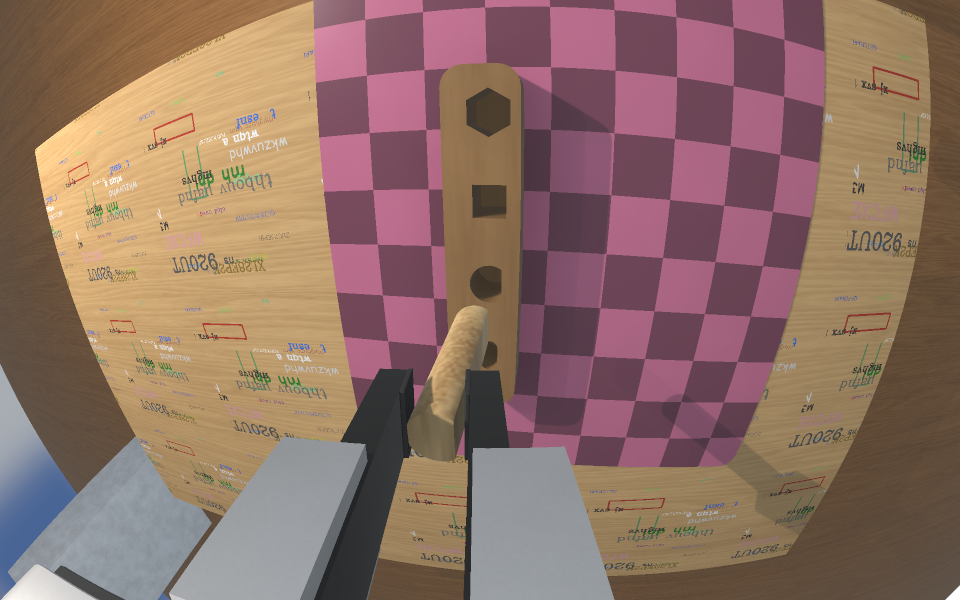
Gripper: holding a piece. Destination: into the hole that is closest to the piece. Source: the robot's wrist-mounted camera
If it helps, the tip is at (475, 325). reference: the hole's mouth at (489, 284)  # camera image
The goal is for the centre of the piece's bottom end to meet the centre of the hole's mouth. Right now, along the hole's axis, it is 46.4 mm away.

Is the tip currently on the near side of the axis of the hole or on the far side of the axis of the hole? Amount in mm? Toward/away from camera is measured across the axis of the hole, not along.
1 mm to the far side

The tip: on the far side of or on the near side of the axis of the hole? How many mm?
1 mm to the far side

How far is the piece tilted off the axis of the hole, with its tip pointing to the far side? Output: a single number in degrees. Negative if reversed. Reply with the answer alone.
0
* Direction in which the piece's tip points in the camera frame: [0.19, -0.40, 0.90]
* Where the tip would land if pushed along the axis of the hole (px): (489, 285)
